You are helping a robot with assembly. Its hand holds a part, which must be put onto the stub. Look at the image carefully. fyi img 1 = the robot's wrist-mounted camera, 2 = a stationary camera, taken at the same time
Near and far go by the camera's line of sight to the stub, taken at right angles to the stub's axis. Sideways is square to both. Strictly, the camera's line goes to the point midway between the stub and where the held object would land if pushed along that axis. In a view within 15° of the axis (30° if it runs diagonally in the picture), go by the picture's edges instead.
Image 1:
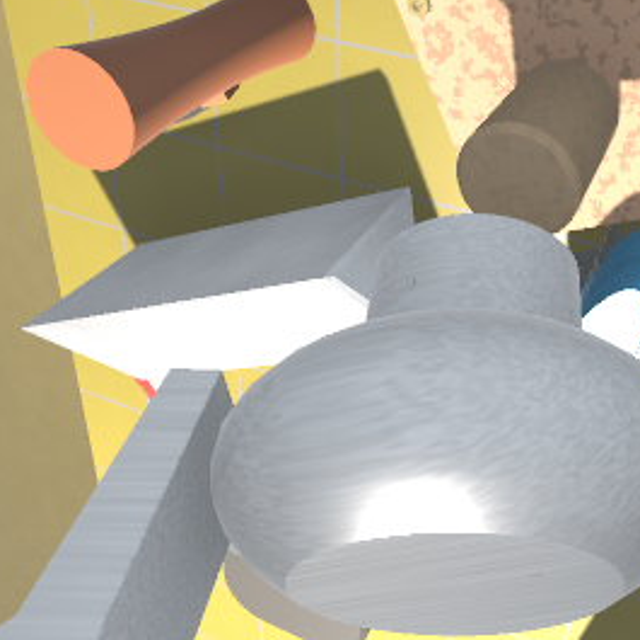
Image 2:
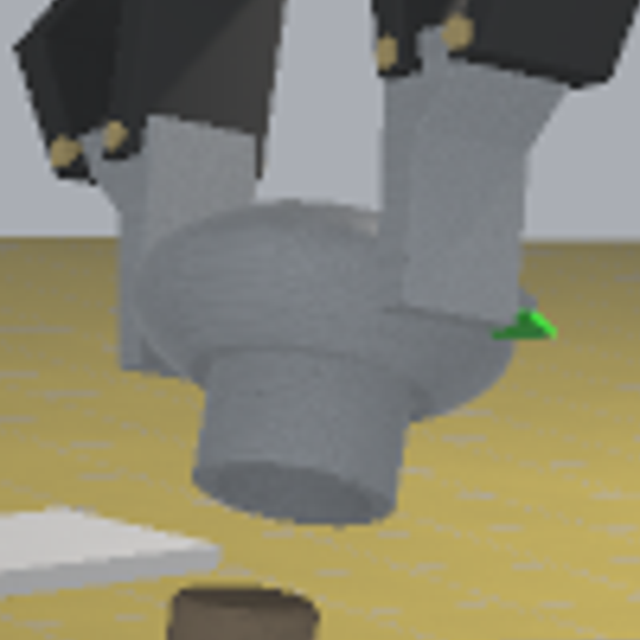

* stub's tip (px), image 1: [514, 186]
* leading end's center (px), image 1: [478, 276]
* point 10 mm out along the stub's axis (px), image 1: [492, 218]
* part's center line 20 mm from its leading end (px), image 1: [469, 410]
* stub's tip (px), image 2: [245, 597]
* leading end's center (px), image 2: [292, 494]
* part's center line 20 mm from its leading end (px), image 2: [313, 367]
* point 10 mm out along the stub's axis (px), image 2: [250, 530]
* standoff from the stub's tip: 15.2 mm
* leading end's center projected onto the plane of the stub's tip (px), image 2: [284, 595]
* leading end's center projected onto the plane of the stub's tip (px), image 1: [512, 222]

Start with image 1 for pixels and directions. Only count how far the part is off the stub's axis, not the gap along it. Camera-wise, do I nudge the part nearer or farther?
nearer

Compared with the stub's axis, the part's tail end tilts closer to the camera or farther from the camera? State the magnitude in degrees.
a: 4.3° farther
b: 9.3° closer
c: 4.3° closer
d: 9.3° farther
d

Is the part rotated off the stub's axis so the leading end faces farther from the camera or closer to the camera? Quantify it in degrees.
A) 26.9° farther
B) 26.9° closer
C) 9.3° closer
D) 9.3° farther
C

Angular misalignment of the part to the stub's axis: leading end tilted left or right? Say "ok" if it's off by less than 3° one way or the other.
left
